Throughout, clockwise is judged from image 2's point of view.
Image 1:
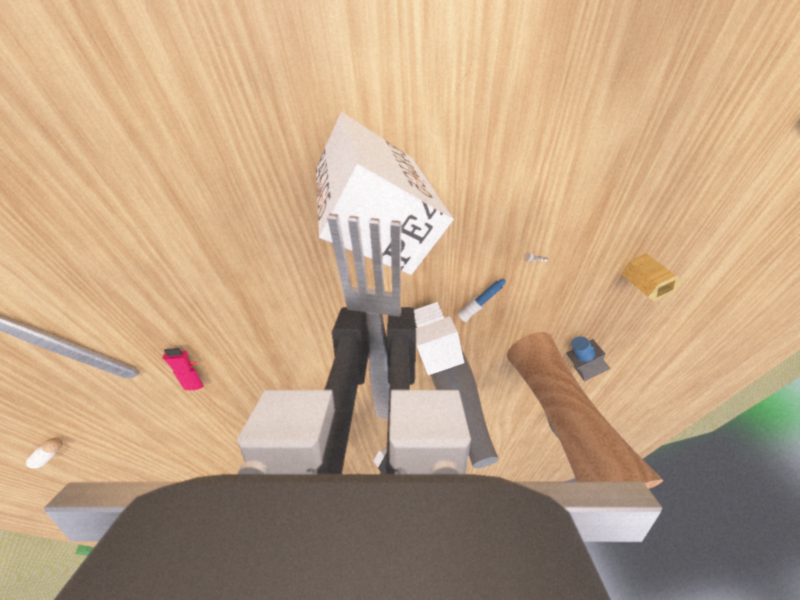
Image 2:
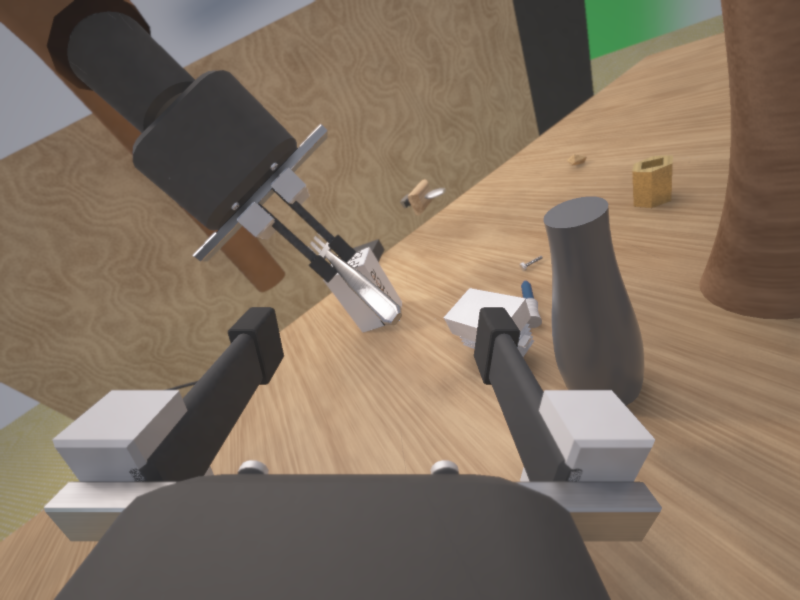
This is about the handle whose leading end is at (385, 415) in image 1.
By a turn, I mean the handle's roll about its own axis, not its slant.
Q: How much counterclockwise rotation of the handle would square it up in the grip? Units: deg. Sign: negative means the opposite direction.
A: -10

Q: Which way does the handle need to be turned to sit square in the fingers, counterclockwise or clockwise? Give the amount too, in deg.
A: 10° clockwise
